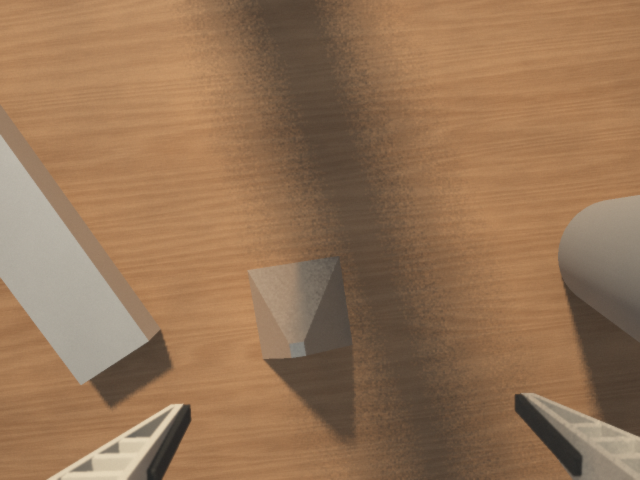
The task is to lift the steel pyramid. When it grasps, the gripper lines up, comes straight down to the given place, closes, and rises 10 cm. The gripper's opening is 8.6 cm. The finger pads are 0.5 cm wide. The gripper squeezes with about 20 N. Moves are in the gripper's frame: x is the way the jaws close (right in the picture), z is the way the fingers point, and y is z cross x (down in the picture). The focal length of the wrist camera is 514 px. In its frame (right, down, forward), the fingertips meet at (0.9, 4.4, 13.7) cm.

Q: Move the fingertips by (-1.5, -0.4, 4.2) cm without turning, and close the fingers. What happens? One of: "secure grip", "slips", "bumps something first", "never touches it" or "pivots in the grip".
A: secure grip

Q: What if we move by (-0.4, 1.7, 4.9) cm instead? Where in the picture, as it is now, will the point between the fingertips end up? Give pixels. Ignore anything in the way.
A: (332, 392)

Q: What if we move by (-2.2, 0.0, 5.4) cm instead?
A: (283, 345)

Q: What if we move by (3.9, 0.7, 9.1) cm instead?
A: (424, 328)

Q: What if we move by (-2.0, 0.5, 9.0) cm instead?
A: (291, 330)

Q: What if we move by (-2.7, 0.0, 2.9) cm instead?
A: (260, 370)

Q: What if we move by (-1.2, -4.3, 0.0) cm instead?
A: (305, 247)

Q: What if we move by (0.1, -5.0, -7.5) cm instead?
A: (410, 272)

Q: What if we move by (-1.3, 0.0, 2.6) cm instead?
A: (304, 371)
